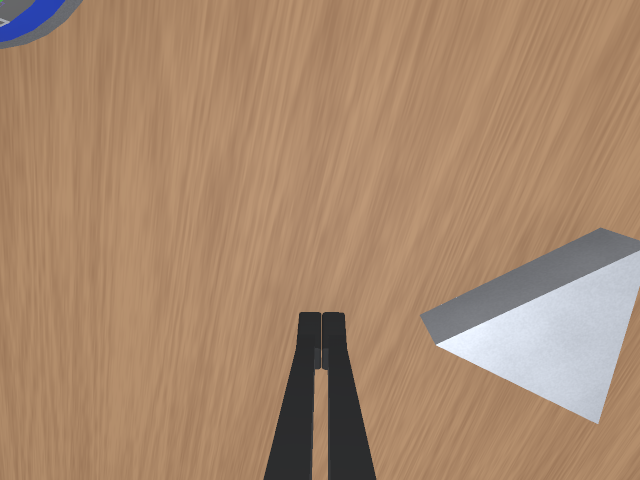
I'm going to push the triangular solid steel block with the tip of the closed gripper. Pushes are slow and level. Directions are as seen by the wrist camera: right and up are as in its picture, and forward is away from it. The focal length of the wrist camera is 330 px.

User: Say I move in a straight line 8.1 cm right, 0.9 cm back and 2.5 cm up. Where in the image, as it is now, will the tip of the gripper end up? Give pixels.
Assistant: (559, 254)

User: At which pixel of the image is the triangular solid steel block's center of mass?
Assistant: (541, 327)

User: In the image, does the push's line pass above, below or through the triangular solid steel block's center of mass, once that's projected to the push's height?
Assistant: Above it

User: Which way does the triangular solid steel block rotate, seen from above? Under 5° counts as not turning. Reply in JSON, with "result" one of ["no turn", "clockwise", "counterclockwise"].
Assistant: {"result": "clockwise"}
